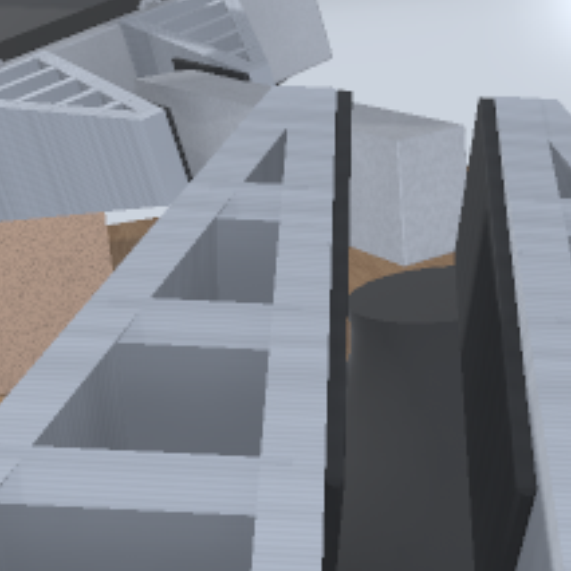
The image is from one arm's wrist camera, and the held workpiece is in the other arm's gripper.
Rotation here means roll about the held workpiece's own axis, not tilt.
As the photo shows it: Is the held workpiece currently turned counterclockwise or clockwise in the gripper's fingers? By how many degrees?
13 degrees clockwise
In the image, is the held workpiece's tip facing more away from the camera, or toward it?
toward
